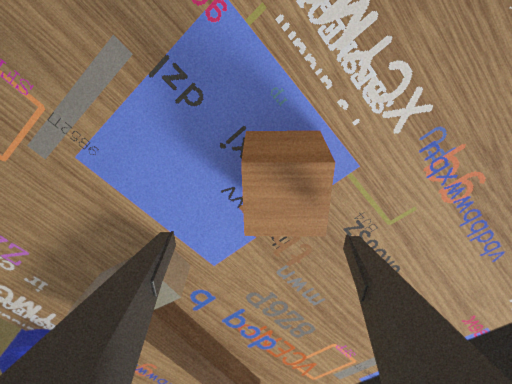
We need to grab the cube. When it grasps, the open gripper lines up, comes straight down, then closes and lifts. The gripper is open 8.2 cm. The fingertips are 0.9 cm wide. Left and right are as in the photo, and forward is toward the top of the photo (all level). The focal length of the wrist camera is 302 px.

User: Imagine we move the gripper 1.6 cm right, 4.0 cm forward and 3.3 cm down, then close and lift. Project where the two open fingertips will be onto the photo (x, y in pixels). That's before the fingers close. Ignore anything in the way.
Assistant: (210, 135) and (372, 137)

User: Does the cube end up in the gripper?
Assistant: No.
